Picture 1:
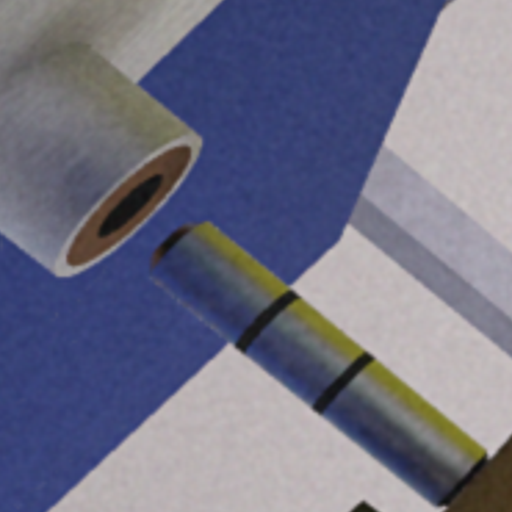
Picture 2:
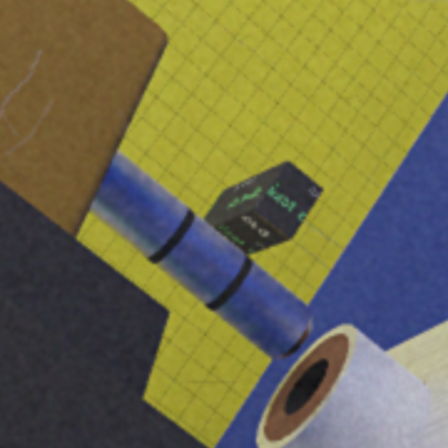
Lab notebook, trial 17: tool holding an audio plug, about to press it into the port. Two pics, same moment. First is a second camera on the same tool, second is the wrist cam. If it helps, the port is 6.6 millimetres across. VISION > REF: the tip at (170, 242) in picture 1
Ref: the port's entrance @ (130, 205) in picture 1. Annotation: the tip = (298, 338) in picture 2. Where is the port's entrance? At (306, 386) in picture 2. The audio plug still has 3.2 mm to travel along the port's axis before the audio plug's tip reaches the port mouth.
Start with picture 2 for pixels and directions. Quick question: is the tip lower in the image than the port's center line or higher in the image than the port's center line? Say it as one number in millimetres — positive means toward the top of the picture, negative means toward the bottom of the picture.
3.1

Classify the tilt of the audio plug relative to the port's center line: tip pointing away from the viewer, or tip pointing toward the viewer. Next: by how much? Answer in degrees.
0.4° away

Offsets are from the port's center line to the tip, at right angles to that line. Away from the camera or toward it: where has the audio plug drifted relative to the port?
Away from it

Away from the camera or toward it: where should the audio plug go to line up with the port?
Toward it

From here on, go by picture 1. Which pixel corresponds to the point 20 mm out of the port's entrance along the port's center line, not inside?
(343, 374)

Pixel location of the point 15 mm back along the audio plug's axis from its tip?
(324, 367)

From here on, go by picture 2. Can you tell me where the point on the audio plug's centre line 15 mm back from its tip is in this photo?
(185, 247)

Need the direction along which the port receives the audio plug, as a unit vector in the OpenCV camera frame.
[0.72, 0.65, 0.23]

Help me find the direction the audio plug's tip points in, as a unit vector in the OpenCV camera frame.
[0.71, 0.66, 0.24]

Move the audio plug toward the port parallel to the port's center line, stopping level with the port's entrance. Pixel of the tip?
(321, 357)

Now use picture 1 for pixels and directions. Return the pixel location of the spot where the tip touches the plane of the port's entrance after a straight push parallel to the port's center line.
(136, 215)
